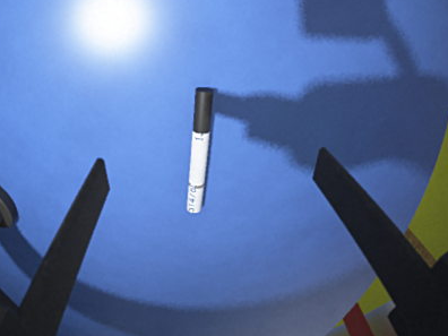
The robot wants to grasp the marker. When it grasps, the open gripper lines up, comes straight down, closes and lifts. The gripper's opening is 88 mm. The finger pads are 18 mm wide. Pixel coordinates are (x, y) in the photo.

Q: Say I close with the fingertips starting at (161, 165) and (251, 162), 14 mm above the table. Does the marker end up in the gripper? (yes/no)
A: no
